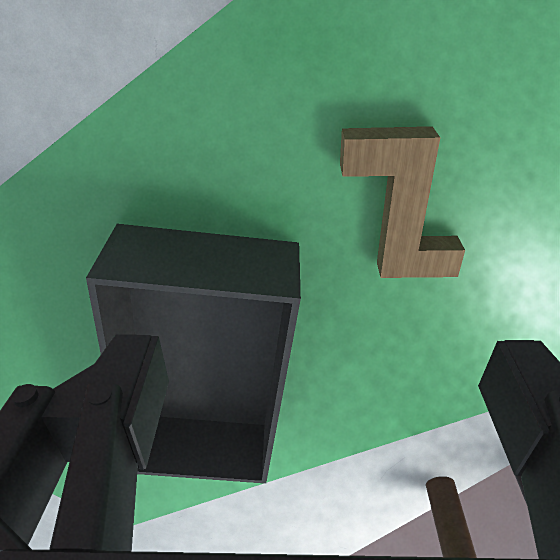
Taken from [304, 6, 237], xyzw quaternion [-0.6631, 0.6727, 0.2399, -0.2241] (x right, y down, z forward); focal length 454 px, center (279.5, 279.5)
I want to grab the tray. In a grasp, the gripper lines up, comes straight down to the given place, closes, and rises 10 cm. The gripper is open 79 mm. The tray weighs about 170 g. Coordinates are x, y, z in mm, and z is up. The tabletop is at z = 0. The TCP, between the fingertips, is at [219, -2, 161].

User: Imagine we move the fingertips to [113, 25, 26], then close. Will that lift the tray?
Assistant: Yes.

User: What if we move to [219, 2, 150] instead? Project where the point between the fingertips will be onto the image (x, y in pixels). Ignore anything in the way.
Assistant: [305, 329]

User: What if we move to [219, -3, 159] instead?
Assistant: [327, 352]

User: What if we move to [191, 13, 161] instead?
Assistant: [268, 426]

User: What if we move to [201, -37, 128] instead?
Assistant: [423, 318]
